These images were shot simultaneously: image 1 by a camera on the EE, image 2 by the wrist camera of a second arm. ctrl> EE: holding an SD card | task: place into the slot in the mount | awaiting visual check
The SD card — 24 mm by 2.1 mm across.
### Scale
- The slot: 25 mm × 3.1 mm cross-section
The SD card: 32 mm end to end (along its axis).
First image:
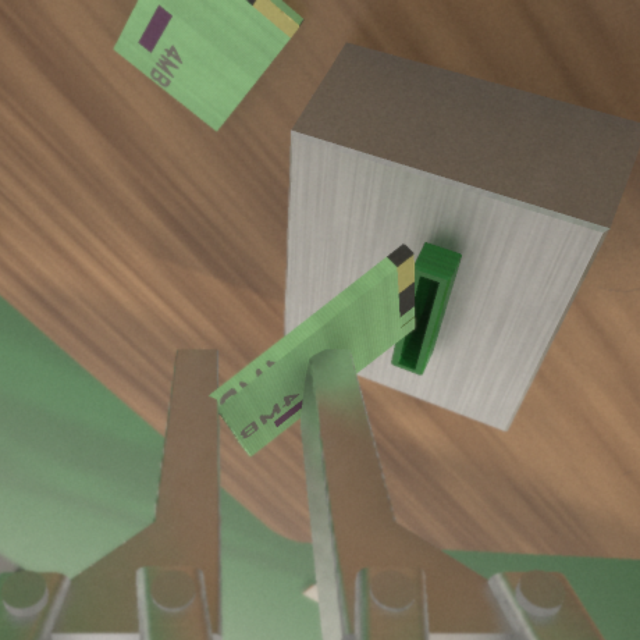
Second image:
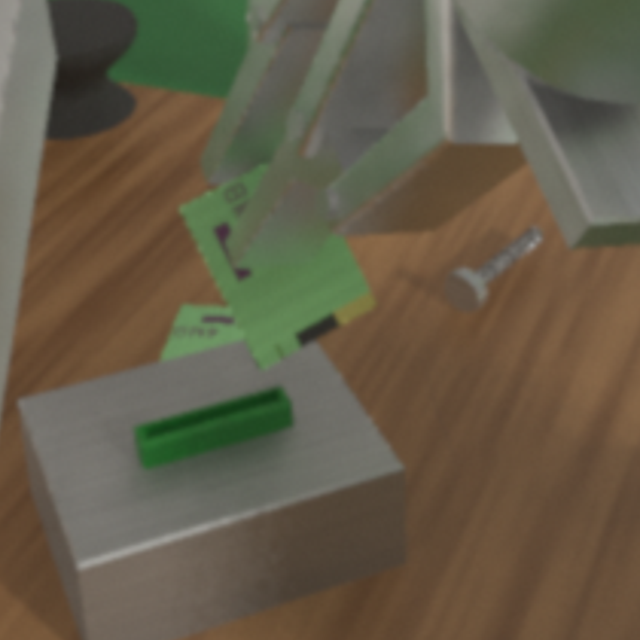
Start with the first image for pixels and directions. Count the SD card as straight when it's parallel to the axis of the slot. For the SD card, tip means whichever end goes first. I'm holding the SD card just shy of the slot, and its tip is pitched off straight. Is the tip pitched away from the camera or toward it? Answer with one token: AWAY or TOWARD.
TOWARD
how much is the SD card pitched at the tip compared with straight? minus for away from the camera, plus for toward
+19.7°
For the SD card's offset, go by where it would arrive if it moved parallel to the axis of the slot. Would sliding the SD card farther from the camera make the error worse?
No
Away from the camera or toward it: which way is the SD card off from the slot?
toward
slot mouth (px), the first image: (417, 326)
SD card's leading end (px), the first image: (410, 288)
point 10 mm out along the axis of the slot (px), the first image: (395, 373)
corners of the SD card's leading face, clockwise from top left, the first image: (404, 242), (415, 253), (415, 327), (406, 318)
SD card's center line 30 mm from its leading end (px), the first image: (241, 420)
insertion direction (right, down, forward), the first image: [0.45, -0.79, 0.42]
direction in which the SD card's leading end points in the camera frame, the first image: [0.79, -0.62, 0.01]
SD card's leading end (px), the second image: (318, 337)
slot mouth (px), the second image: (213, 413)
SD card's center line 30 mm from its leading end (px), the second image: (244, 186)
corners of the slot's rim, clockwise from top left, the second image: (142, 427), (276, 389), (282, 399), (147, 438)
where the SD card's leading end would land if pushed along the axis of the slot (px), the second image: (320, 380)
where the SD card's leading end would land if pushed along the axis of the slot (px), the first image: (433, 241)
